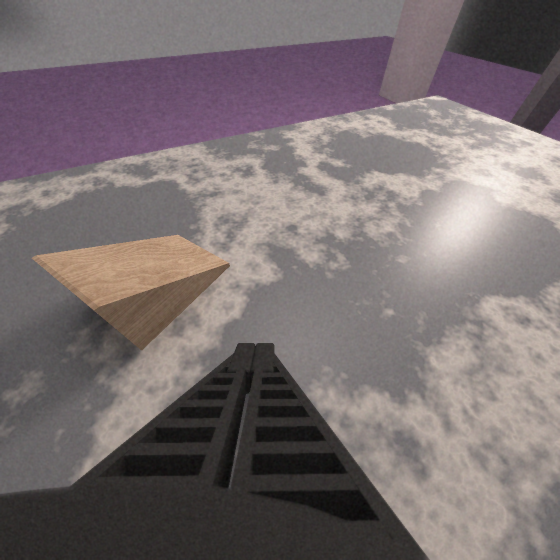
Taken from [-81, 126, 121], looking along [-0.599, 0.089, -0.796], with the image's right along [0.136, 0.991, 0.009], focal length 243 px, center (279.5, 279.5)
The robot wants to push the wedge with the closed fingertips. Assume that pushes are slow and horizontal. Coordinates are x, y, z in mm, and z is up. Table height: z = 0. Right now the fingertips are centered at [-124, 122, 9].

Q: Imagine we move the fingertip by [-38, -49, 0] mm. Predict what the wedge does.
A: It slides along with almost no turn.

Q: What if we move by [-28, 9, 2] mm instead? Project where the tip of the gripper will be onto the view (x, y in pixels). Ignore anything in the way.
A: [267, 299]
